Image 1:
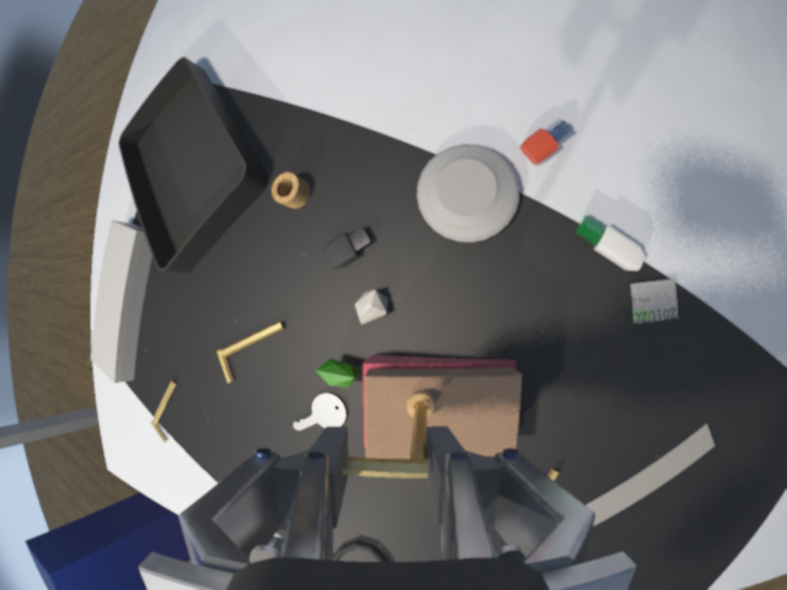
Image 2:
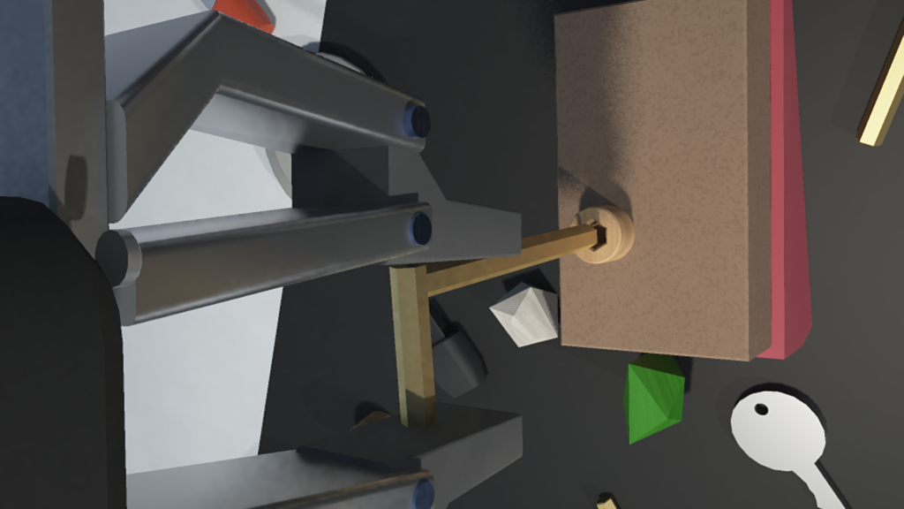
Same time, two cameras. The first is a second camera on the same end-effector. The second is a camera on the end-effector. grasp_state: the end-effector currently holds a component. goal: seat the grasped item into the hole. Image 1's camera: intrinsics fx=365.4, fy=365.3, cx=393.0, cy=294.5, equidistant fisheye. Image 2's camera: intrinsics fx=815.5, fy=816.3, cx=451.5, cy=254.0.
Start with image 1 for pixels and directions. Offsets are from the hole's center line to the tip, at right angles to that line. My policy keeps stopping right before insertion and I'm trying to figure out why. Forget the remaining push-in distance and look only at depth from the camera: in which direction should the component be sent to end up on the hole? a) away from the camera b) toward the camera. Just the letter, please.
a
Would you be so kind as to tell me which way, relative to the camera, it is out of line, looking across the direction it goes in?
Toward the camera
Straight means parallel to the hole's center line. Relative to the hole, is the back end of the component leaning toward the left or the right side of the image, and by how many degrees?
Toward the left side, 3 degrees
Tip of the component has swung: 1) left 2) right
2
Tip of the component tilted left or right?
Right
